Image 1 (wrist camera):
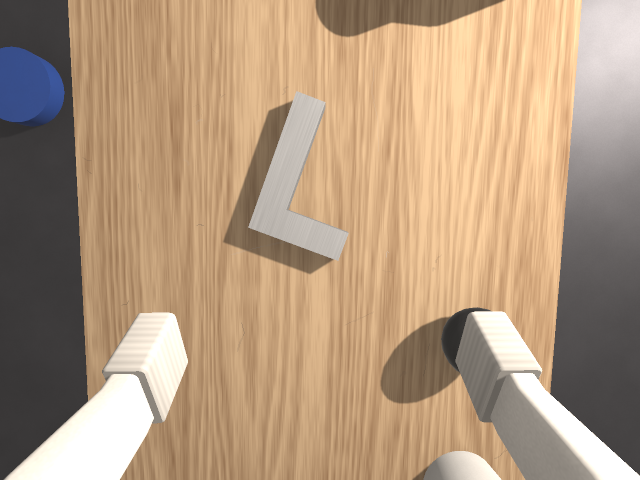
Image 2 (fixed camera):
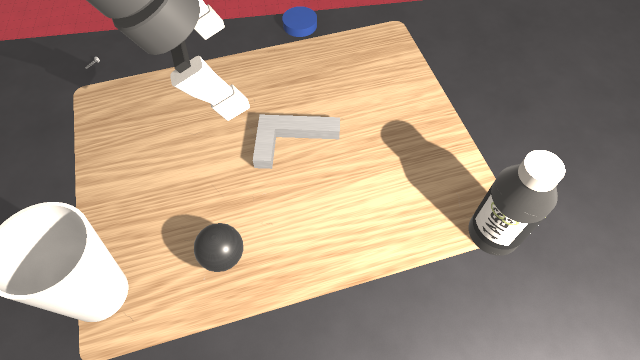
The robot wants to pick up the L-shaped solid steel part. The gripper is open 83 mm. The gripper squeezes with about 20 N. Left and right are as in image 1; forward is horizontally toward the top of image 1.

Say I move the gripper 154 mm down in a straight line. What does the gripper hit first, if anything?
The table
